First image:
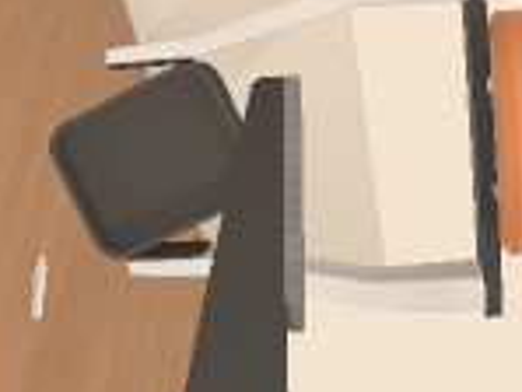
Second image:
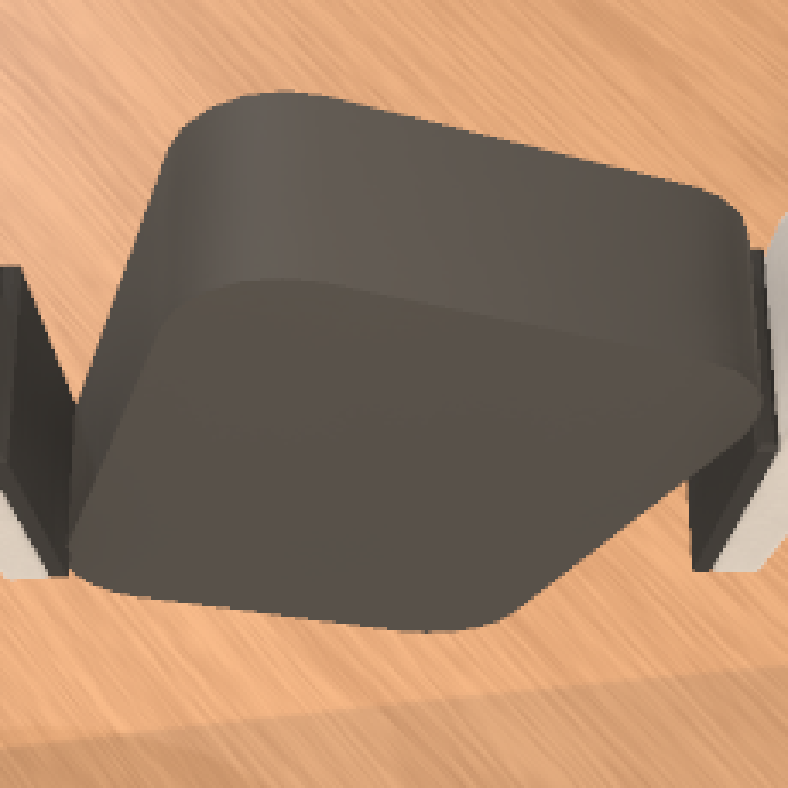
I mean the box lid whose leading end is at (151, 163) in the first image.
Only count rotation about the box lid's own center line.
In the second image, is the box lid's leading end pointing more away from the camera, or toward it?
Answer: away
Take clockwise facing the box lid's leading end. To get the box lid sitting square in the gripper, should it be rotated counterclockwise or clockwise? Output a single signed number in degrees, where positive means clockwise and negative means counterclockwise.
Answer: 21
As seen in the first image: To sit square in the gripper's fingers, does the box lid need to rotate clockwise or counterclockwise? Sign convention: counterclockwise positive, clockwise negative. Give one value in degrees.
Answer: -21
